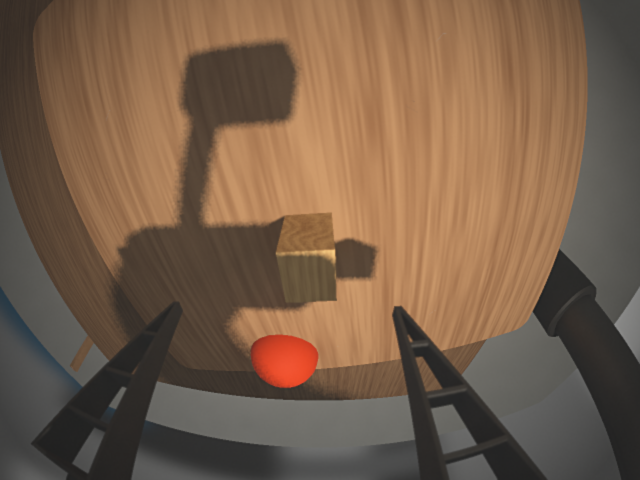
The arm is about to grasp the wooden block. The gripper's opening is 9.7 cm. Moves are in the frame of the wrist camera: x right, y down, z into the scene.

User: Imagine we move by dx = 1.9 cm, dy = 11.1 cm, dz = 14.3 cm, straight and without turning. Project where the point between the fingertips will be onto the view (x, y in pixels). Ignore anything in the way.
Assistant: (322, 374)

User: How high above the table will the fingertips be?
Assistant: 1.1 cm

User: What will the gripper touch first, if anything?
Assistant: The dome
